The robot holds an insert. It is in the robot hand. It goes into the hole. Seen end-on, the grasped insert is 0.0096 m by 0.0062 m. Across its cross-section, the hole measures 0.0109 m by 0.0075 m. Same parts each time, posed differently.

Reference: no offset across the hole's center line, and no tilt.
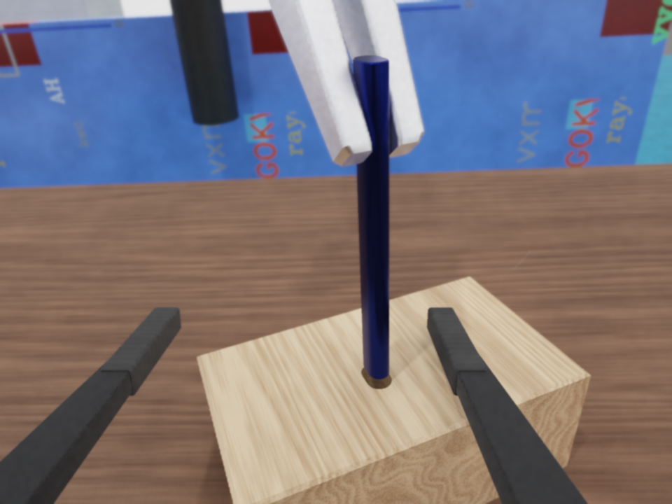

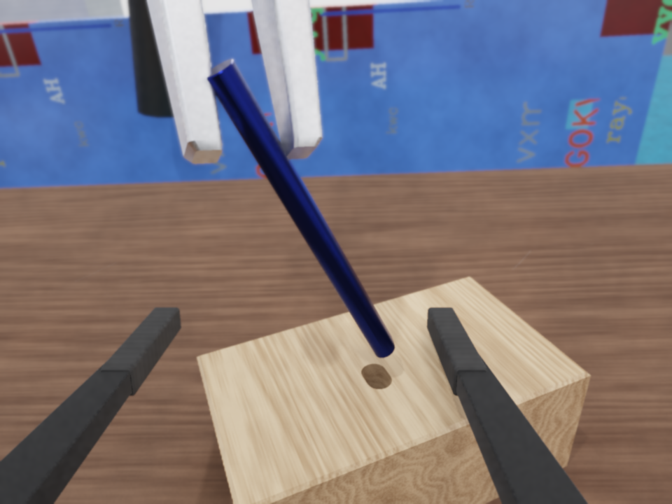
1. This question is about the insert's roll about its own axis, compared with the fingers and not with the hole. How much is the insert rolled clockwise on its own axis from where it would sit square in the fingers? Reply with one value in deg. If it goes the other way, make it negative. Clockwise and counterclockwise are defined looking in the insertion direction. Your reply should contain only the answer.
19

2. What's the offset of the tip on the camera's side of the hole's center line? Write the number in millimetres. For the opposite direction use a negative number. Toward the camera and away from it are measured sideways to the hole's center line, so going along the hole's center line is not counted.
-1.2

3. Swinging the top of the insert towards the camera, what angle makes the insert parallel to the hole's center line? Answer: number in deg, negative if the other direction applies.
-6

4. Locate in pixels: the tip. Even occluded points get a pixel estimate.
(383, 345)

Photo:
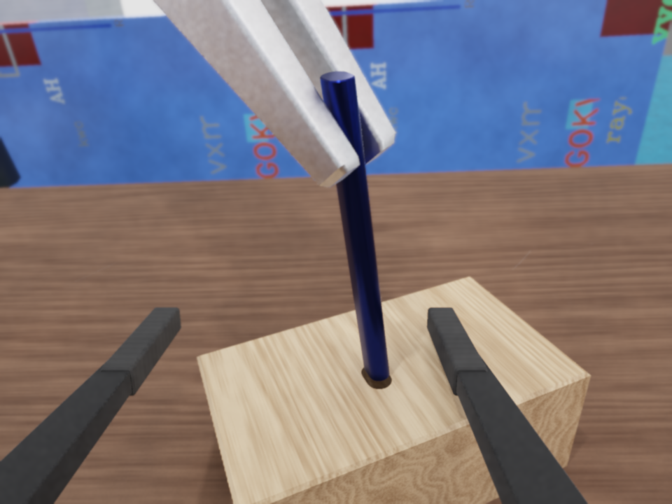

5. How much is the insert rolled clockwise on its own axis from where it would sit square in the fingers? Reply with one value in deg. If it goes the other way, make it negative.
28

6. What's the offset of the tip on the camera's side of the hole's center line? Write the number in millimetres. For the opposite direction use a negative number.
-2.0

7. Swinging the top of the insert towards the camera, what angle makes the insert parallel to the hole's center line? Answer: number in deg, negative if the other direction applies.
-2

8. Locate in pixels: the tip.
(376, 370)

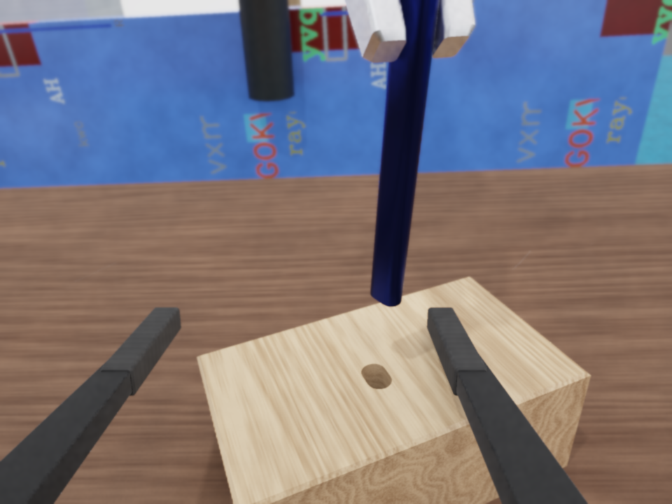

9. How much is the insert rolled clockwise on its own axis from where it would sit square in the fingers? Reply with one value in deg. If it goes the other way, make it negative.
-27

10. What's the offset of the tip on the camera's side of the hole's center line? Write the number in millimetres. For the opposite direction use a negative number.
-4.2

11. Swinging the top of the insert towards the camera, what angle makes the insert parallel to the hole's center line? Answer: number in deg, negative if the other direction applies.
-5

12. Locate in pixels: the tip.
(385, 297)
